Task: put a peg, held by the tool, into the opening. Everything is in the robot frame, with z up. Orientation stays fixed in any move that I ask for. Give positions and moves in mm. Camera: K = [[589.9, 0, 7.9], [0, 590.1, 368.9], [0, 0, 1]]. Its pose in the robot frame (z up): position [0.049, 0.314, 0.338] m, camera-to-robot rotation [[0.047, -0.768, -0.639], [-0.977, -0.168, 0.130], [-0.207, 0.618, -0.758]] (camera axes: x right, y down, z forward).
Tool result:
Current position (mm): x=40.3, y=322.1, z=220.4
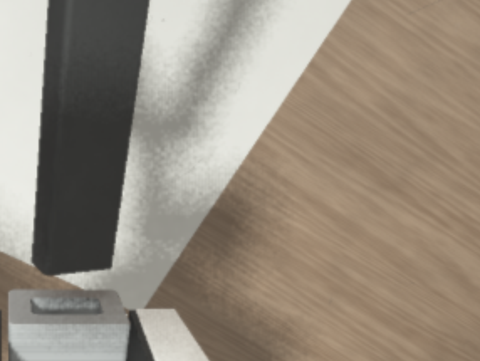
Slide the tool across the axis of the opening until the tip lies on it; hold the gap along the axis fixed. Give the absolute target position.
x=39.4, y=323.2, z=215.2
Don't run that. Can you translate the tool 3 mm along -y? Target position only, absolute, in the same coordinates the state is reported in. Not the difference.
x=40.3, y=319.1, z=220.4
